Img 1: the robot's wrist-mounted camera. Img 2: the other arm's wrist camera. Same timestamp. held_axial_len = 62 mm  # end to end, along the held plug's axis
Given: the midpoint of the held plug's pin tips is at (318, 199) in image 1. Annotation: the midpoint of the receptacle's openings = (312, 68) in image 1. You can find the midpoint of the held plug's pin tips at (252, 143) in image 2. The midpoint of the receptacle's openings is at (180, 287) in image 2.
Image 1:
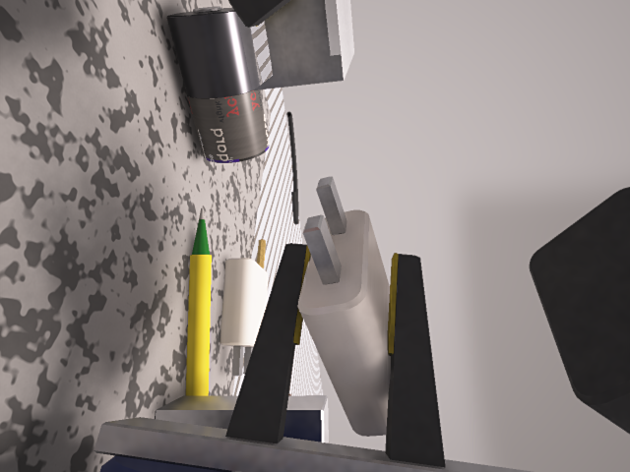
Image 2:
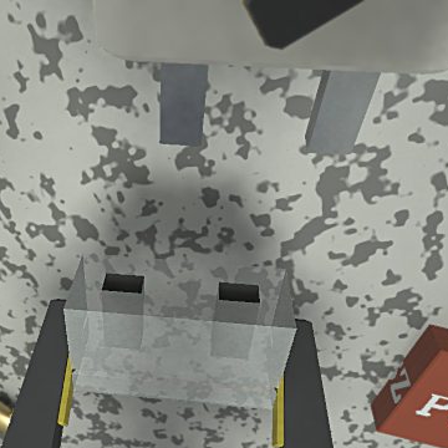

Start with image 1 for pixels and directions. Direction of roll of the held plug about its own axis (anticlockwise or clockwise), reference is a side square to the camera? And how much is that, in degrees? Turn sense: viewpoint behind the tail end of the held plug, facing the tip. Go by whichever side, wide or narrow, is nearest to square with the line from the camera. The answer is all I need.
15° anticlockwise

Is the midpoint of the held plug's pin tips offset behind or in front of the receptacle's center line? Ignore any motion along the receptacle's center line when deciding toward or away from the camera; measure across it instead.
in front

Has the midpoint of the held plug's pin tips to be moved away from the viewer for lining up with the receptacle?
yes

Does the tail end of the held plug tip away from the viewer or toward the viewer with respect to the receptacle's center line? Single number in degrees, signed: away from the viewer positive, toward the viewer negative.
-2

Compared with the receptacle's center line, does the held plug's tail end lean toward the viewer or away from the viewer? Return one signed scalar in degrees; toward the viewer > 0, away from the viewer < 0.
2

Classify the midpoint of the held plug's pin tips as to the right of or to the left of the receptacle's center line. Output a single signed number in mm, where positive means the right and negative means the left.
-2.8

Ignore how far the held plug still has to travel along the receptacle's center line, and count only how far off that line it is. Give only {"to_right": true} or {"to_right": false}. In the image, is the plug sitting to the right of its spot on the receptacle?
{"to_right": false}

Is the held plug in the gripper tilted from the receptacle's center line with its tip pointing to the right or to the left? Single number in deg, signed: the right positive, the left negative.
-10

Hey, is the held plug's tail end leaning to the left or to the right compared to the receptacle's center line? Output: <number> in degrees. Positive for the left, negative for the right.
-10
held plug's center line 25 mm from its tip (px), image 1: (346, 279)
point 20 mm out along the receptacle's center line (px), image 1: (323, 152)
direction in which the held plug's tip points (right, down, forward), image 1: [-0.30, -0.84, -0.46]
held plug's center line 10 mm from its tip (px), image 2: (264, 80)
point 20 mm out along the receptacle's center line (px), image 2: (188, 194)
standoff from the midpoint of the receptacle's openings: 28.8 mm
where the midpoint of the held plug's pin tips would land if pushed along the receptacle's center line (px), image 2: (229, 287)
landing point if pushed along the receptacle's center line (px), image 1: (301, 75)

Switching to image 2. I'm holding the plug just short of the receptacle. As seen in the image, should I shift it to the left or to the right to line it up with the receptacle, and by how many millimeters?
To the left, 9.1 mm

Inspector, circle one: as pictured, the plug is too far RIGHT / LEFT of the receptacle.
Right

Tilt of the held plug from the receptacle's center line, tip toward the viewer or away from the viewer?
away
